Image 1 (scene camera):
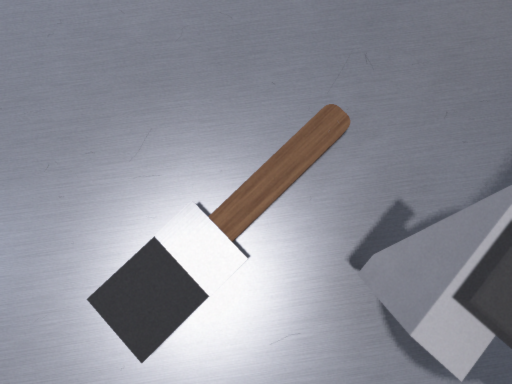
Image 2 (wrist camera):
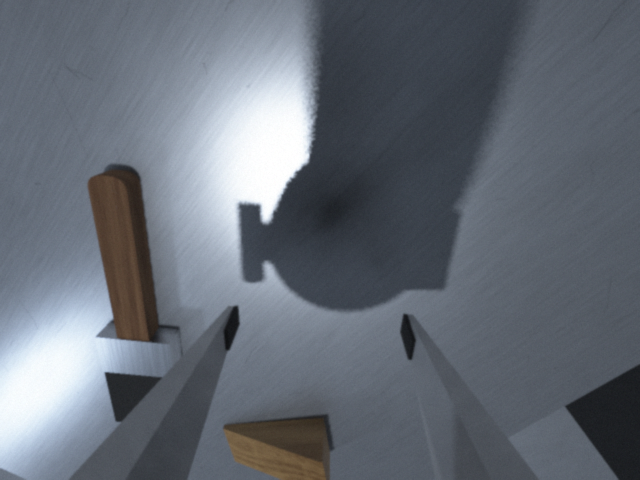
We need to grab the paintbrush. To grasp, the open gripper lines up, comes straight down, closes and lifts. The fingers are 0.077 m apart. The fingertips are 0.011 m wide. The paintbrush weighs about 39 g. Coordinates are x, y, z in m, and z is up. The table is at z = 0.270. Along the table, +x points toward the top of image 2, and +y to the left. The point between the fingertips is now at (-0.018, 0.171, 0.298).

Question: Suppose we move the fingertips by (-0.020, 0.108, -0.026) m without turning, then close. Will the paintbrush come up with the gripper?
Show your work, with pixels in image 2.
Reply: Open fingertips: (69, 312) and (201, 319)
Their height above the table: 0.003 m
Way in: clear.
The fingers overlap it by 0.009 m from their tips.
Width at the pads: 0.017 m
Once gripped, the pads press on it head-on.
Weight: about 39 g
Center of mass: (139, 336), 0.012 m horizontally from the middle of where it's gripped
The pads can hold that.
Answer: Yes

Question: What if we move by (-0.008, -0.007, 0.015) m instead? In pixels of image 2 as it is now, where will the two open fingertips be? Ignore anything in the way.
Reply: (248, 350) and (422, 359)

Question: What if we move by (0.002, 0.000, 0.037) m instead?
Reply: (214, 369) and (421, 380)

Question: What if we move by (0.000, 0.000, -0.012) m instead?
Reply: (245, 300) and (396, 308)

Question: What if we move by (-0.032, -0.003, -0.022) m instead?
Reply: (259, 337) and (393, 343)
